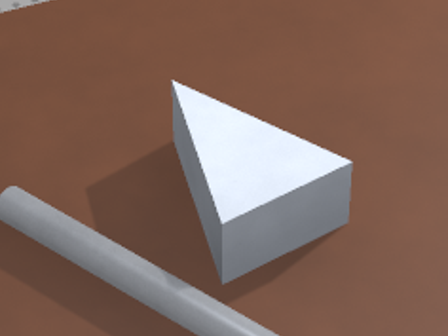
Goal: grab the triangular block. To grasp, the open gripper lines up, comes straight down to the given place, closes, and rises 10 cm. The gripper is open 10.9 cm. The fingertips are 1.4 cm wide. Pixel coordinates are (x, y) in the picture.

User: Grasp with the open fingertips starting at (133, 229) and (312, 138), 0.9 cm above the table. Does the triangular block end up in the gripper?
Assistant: Yes.
